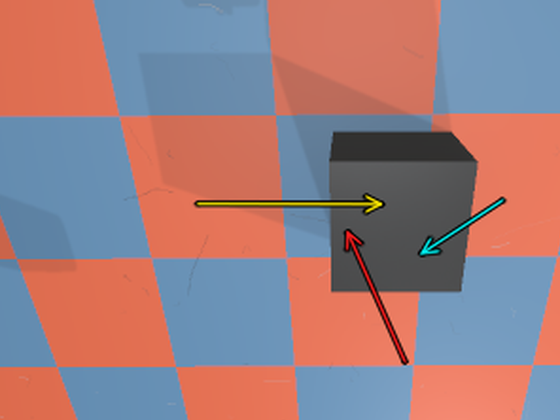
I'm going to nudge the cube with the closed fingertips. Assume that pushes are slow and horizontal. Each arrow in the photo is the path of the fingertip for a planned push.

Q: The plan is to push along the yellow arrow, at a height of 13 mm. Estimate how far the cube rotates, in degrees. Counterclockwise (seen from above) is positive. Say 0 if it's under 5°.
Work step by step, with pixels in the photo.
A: The push goes from (197, 203) to (381, 204).
In the photo, it goes mostly right.
The center of mass is at (394, 208). Projected to the push's height, it's at (393, 203).
The push's line passes through the center of mass.
Pushing right, through the center of mass, slides it with almost no turn.
Answer: 0
